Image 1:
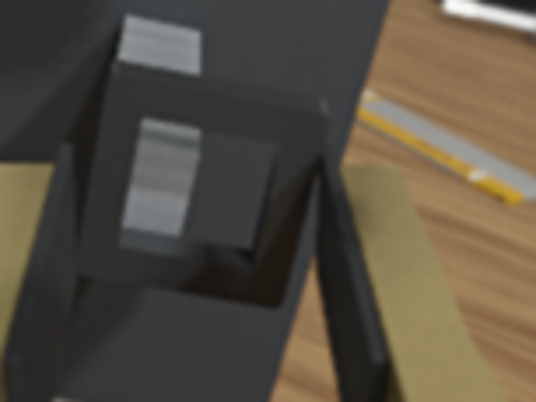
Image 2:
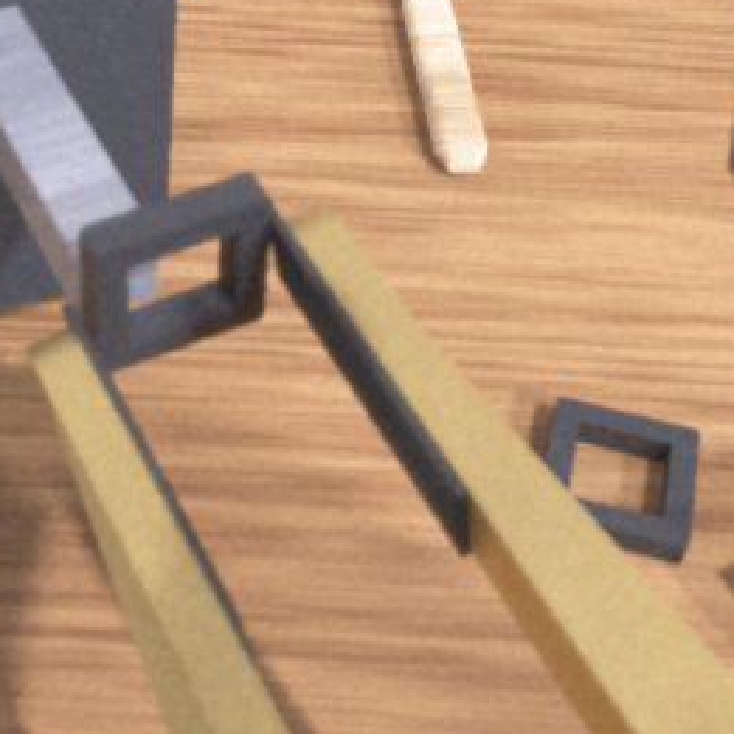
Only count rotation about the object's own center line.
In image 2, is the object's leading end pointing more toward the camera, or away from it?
Away
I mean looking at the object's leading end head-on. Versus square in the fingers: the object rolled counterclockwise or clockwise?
Counterclockwise
